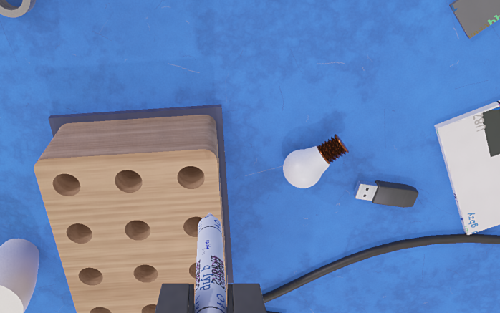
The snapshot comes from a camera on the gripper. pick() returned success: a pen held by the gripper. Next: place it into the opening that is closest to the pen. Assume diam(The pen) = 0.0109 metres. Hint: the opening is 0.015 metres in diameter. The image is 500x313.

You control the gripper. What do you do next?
Swing the pen's tail end 13° farther from the camera, pivoting on its leading end. Move the pen 10 mm left and 5 mm closer to the camera. Then guide it straight in.
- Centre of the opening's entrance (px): (190, 177)
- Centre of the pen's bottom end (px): (209, 213)
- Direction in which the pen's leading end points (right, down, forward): [-0.01, -0.23, 0.97]
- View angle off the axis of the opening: 34°
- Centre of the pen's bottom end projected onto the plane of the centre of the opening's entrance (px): (209, 186)
